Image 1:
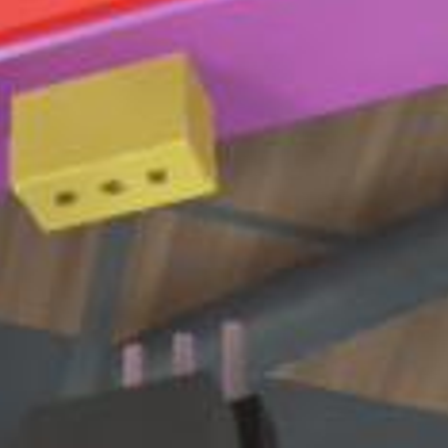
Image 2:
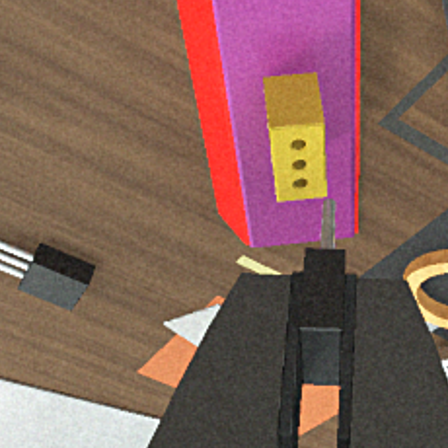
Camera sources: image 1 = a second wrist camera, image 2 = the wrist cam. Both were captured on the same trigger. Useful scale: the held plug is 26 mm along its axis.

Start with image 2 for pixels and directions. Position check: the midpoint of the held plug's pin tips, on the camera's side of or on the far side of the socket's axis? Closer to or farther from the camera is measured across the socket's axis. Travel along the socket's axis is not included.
Camera's side
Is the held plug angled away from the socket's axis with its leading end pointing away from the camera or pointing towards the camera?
Away
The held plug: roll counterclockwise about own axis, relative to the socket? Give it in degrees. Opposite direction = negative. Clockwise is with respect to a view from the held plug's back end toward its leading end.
-1
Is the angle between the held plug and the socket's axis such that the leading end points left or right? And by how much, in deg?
10° right
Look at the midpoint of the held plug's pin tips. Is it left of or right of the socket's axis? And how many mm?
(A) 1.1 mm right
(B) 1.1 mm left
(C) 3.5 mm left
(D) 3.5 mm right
D
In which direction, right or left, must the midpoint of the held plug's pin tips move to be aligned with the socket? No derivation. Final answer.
Left
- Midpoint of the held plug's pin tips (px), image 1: (183, 339)
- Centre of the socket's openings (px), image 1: (113, 189)
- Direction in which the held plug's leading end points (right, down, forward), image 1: [0.00, -0.70, 0.72]
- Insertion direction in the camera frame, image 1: [-0.03, -0.81, 0.59]
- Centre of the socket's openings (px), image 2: (299, 165)
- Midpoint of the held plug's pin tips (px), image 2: (329, 223)
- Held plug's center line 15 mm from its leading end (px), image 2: (324, 300)
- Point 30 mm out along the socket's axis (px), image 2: (320, 308)
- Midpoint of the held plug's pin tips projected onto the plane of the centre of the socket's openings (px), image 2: (316, 140)
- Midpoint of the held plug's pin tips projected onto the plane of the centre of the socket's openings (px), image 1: (177, 193)
